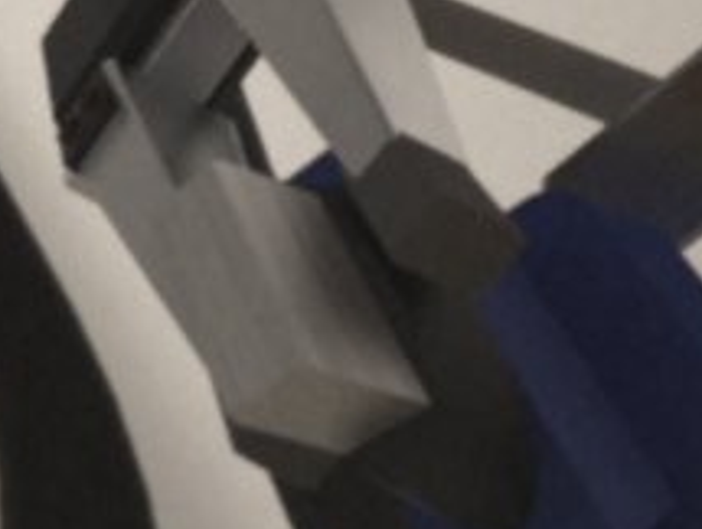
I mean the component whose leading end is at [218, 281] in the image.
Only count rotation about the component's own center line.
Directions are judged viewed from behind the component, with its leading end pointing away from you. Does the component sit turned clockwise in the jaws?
no
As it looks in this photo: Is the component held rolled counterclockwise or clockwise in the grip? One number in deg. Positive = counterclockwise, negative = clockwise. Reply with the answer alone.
-15.0
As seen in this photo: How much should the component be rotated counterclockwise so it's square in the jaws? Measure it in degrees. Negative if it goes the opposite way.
15.0
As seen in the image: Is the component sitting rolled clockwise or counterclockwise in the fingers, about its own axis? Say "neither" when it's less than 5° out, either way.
clockwise
